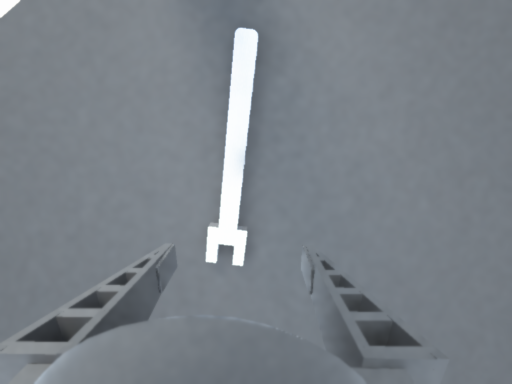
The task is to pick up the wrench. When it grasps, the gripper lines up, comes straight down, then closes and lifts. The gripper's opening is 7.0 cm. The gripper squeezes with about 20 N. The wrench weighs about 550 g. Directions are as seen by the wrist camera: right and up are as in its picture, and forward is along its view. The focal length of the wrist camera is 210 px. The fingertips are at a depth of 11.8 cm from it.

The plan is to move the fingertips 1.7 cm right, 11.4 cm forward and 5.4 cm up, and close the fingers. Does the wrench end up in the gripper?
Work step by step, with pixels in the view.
Open fingertips: (230, 175) and (294, 176)
Their height above the table: 0.7 cm
Way in: a finger hits the wrench at (229, 170).
Answer: No.

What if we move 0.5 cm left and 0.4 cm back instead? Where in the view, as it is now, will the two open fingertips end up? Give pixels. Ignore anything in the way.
(163, 257) and (293, 259)

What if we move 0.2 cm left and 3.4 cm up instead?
(172, 194) and (297, 195)

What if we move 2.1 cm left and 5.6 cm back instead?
(36, 311) and (272, 314)

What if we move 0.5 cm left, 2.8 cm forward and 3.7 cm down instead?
(184, 296) and (285, 297)

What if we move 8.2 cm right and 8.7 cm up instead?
(321, 99) and (447, 100)

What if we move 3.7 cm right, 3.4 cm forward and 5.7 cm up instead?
(245, 162) and (342, 163)

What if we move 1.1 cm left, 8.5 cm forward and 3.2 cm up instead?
(198, 196) and (271, 196)

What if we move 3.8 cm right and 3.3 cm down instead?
(243, 313) and (368, 314)
